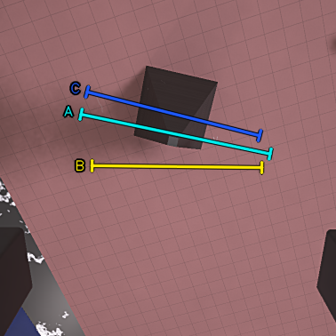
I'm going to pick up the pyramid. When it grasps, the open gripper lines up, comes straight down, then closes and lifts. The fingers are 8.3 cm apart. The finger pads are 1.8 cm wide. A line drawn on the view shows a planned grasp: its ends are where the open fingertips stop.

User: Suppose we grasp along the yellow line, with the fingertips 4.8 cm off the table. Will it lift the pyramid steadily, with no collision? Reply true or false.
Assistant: false
